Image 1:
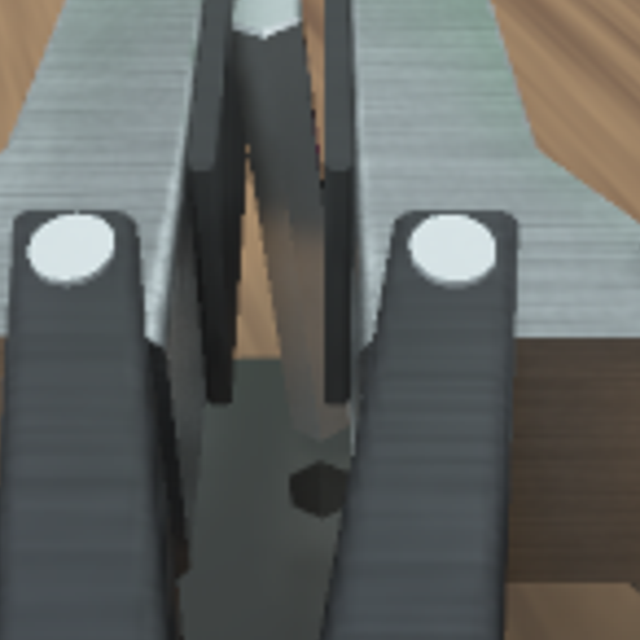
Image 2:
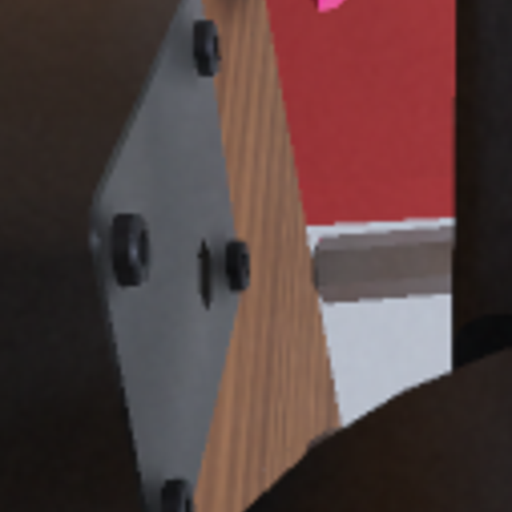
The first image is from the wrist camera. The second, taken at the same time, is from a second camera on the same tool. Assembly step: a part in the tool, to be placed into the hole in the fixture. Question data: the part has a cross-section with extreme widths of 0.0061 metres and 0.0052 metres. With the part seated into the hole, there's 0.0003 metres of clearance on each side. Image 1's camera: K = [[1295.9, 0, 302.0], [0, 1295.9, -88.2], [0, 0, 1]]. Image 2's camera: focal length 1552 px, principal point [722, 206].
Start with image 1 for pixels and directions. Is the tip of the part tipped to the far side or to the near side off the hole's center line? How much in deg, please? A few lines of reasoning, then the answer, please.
If it were straight, the part would be seen about 44° from end-on
It's seen about 37° from end-on
Its tail end leans 44 - 37 = 7° to the near side, so its tip points to the far side
Answer: far side, 7°
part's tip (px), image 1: [321, 414]
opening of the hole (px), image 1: [321, 489]
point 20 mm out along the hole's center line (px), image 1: [319, 326]
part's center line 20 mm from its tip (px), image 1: [299, 261]
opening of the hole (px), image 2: [205, 275]
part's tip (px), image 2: [319, 270]
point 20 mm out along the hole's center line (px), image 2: [435, 260]
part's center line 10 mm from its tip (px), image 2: [431, 261]
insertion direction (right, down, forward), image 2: [-0.99, 0.06, -0.15]
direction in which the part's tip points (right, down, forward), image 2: [-1.00, 0.08, 0.00]
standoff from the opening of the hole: 9.8 mm
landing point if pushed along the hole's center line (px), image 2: [205, 277]
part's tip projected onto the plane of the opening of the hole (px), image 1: [322, 491]
